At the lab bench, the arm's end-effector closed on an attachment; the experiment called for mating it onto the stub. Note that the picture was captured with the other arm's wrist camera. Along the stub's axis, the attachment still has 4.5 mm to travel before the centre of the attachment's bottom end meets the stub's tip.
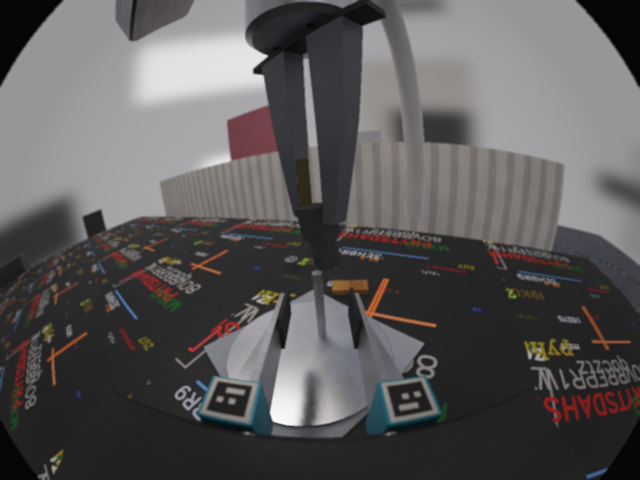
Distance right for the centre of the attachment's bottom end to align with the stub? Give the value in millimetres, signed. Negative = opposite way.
-7.9

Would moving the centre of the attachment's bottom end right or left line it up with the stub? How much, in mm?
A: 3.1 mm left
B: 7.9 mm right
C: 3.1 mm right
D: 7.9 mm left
D
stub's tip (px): [316, 272]
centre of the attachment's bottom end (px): [328, 263]
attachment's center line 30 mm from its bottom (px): [317, 220]
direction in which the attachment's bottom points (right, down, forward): [0.23, 0.90, 0.37]
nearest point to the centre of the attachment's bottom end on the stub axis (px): [316, 266]
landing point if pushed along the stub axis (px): [328, 269]
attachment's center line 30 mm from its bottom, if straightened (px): [325, 219]
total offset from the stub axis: 8.4 mm
